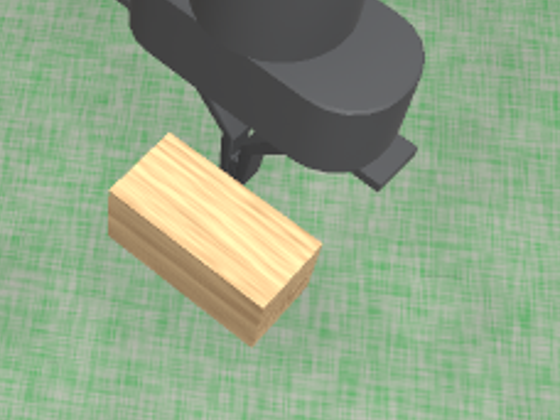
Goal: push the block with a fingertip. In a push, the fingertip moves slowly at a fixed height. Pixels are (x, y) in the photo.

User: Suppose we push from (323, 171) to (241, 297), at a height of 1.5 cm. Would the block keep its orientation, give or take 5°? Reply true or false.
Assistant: false
